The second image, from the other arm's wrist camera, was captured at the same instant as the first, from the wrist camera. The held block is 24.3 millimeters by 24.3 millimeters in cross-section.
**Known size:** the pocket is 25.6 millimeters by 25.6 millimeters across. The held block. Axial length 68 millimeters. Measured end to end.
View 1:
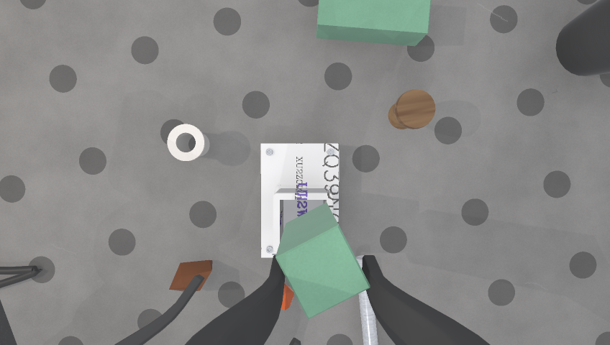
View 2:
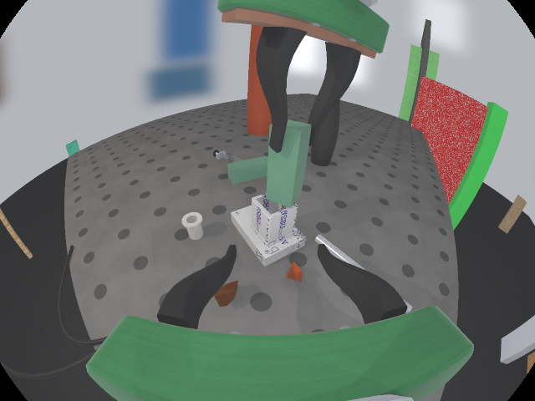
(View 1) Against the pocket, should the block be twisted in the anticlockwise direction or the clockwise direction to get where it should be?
clockwise
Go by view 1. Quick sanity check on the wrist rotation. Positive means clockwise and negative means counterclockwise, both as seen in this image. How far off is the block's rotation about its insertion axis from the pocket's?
-27°
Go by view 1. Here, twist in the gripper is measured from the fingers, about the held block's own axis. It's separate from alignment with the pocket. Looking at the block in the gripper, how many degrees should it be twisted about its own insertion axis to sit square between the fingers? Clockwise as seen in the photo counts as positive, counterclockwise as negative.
27°
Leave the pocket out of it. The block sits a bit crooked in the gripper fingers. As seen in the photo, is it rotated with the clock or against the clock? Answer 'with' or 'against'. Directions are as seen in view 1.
against
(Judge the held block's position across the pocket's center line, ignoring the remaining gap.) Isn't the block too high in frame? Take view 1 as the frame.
No
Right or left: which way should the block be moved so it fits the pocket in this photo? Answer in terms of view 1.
left
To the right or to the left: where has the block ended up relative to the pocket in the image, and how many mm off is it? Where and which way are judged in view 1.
To the right, 7.3 mm
